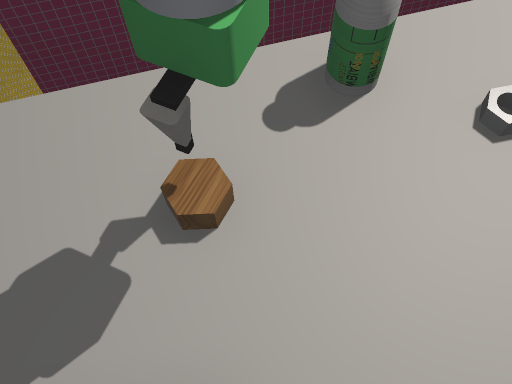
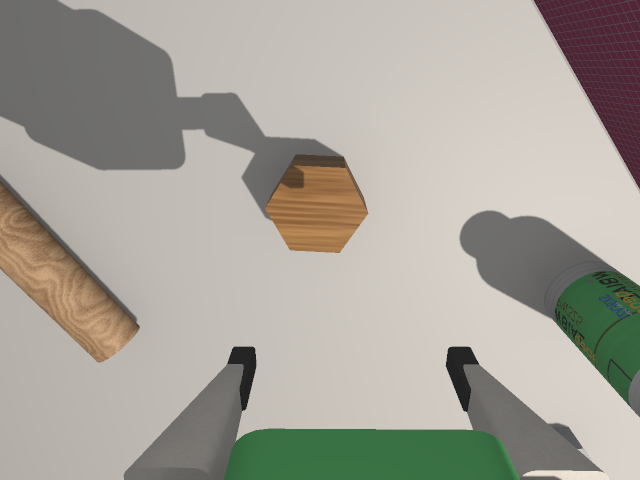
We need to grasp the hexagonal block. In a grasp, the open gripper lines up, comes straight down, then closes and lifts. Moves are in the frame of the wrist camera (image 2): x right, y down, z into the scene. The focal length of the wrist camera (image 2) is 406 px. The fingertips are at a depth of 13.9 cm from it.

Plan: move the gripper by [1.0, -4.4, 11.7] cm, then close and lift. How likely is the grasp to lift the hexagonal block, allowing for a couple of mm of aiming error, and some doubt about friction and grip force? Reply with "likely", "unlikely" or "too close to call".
unlikely

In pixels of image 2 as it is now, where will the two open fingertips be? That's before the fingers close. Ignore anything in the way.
[301, 233] and [404, 232]

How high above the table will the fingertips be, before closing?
0.7 cm

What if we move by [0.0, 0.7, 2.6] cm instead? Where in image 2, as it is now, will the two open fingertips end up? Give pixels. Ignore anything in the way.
[266, 354] and [426, 354]

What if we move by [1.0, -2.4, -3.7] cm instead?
[271, 302] and [529, 302]

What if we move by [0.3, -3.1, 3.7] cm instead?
[276, 260] and [426, 260]

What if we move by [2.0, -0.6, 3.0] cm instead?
[316, 320] and [472, 320]

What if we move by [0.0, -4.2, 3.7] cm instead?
[269, 234] and [419, 234]

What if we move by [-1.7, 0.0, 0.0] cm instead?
[205, 356] and [395, 356]
